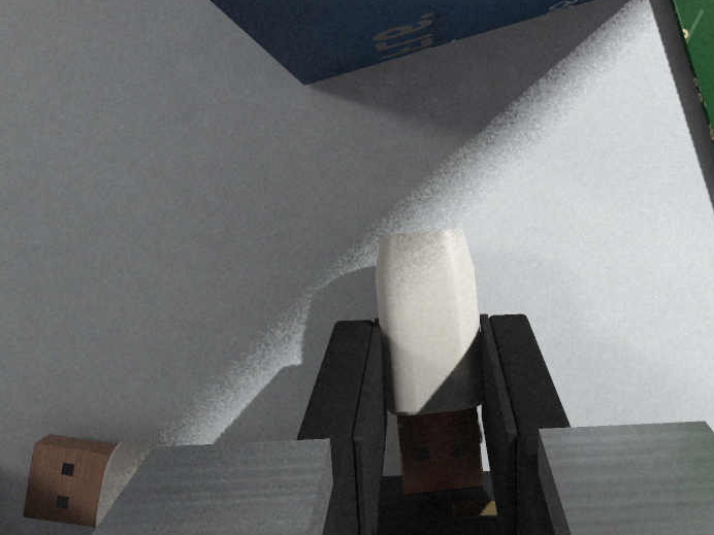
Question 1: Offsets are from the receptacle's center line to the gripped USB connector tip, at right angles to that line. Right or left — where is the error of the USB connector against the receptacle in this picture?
Left
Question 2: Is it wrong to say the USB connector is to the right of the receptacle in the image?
Yes
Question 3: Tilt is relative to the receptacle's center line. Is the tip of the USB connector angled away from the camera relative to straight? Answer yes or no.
no
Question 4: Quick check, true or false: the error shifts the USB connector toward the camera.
False
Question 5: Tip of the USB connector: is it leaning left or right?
Right.
